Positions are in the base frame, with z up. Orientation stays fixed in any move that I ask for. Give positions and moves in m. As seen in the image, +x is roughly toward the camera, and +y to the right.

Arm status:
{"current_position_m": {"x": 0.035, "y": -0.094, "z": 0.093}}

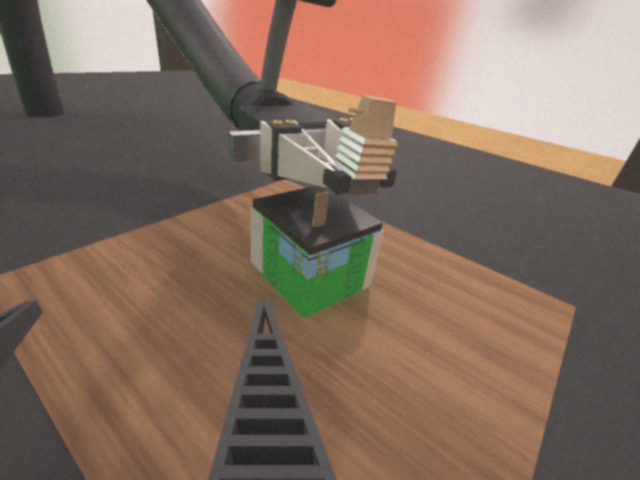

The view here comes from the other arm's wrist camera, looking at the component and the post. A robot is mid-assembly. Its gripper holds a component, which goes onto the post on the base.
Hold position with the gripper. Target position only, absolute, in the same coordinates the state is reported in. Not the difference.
{"x": 0.035, "y": -0.094, "z": 0.093}
